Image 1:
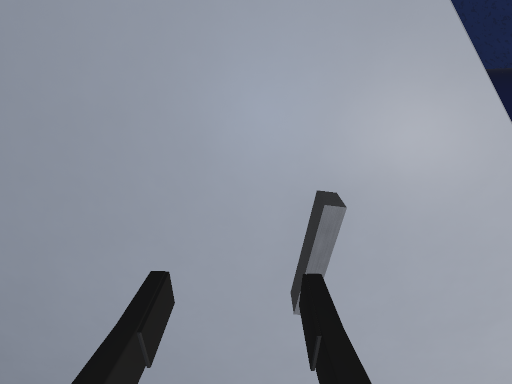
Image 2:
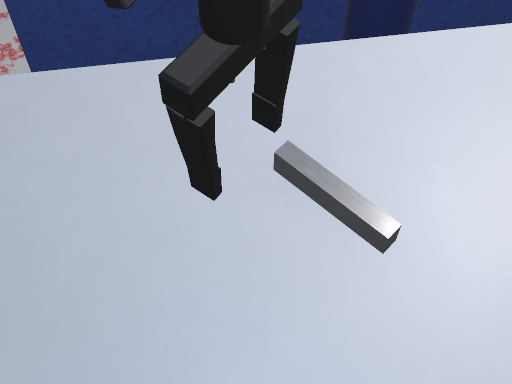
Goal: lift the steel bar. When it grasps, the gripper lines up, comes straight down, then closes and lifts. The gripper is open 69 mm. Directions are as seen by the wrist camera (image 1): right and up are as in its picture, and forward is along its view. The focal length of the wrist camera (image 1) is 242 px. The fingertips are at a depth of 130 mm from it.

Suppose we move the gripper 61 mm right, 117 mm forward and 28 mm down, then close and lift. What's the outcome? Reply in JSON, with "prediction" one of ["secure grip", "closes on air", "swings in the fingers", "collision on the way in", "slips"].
{"prediction": "secure grip"}

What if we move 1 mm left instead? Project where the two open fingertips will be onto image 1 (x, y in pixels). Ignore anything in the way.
[171, 287] and [299, 289]

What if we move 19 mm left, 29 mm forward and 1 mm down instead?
[159, 271] and [263, 273]
